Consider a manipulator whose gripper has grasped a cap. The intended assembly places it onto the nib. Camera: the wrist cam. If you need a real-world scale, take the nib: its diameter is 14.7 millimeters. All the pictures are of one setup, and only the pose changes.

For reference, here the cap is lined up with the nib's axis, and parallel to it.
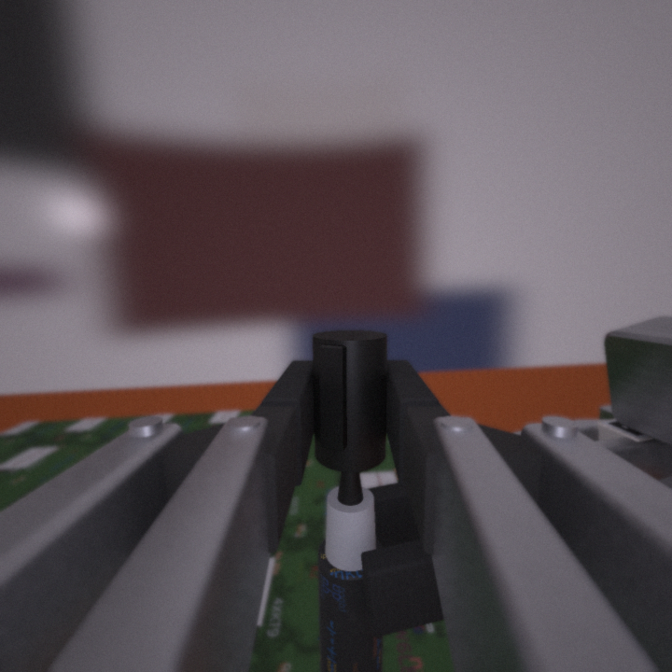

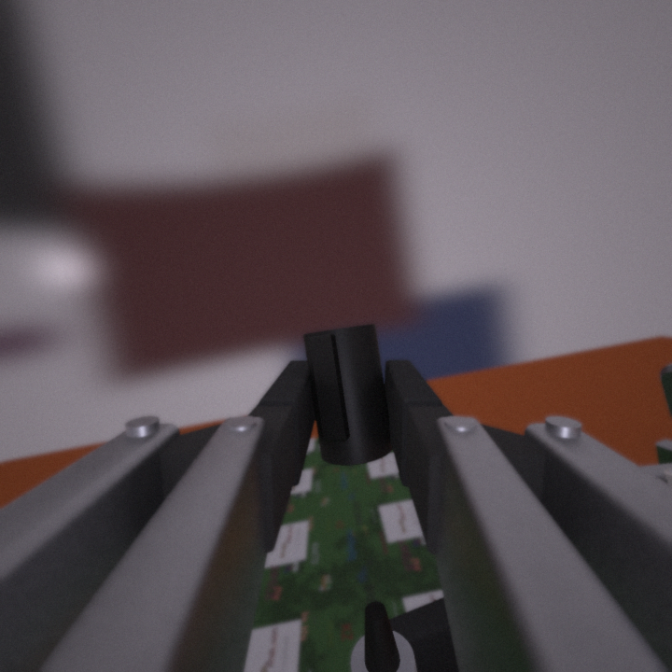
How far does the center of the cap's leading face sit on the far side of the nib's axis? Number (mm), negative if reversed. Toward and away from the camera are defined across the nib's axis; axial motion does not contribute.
25.7
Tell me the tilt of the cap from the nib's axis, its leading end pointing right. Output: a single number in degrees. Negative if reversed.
0
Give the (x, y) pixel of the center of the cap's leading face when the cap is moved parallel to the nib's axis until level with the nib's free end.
(368, 528)

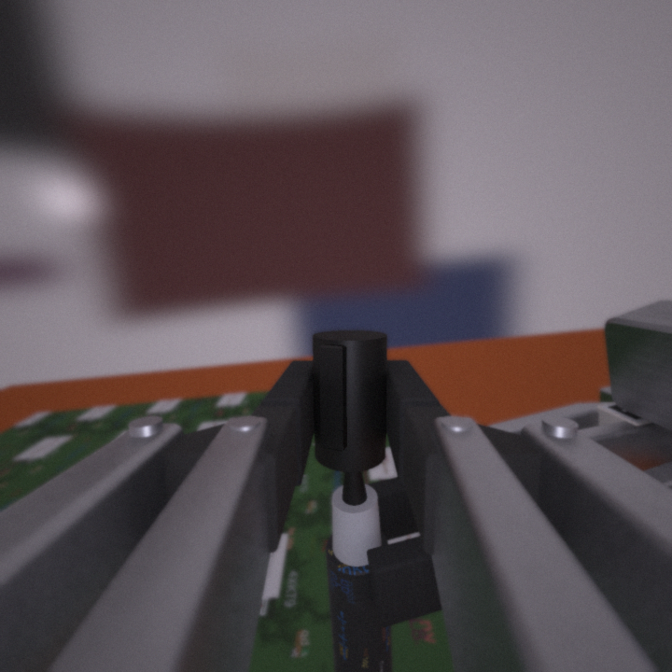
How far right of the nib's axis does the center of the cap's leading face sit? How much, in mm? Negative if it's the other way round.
-0.6
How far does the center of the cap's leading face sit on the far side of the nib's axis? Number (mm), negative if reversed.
-1.6
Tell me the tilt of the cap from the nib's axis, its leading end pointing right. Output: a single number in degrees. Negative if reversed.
-3
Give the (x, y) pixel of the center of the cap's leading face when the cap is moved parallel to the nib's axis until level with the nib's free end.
(350, 466)

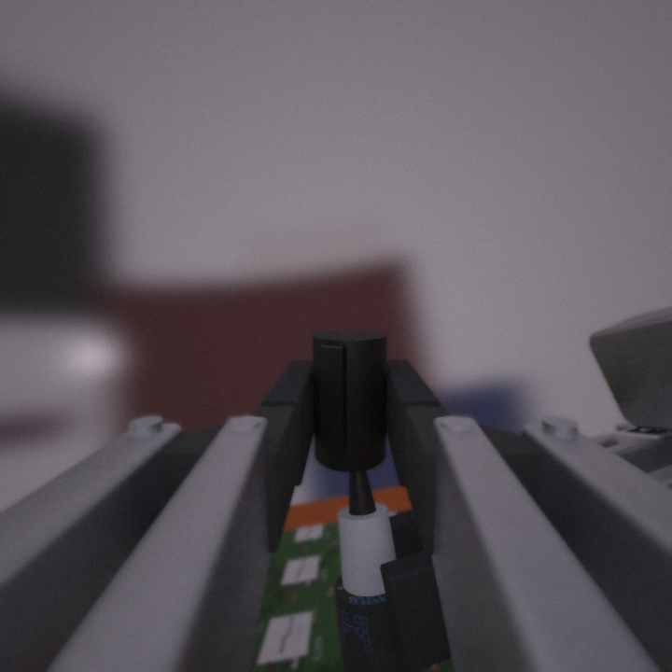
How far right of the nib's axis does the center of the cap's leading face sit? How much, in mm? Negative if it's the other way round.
-1.5
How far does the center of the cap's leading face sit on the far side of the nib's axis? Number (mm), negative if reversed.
1.8
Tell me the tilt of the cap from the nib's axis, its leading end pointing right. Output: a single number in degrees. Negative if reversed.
-6
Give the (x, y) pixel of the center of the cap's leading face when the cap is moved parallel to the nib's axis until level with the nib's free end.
(351, 466)

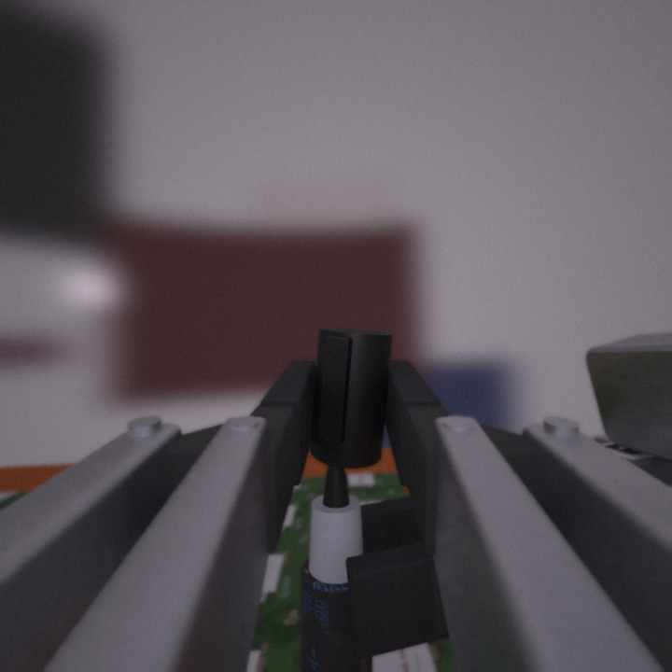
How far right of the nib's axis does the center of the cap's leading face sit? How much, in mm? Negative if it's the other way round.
2.6
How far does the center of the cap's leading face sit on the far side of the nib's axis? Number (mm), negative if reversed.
-0.1
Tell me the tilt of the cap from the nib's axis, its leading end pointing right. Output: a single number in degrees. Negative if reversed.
-5
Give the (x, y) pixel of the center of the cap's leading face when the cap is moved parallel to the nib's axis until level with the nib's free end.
(345, 460)
